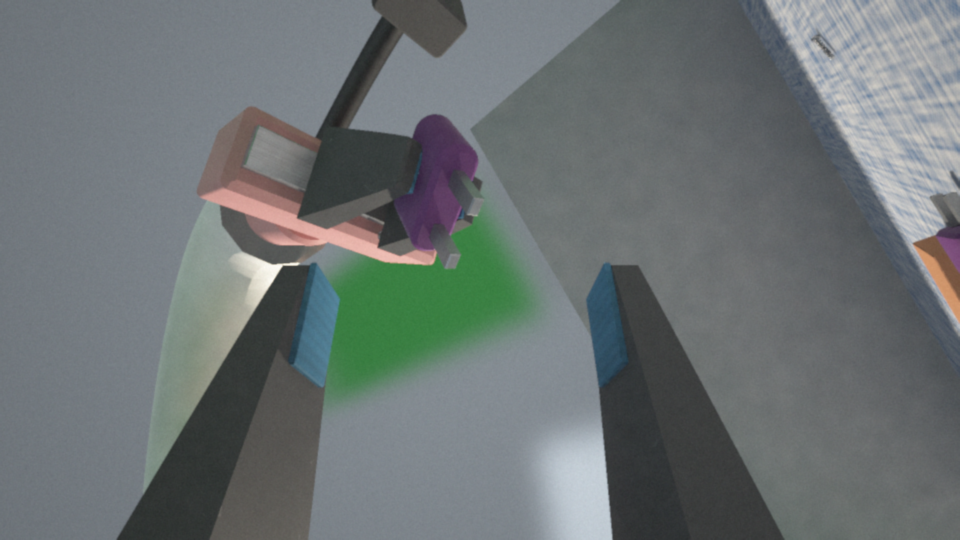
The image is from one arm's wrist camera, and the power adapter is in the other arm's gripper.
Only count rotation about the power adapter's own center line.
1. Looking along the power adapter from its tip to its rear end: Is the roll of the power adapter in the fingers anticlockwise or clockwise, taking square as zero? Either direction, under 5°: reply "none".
Anticlockwise

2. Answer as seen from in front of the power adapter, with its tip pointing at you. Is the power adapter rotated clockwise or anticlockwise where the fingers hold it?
Anticlockwise
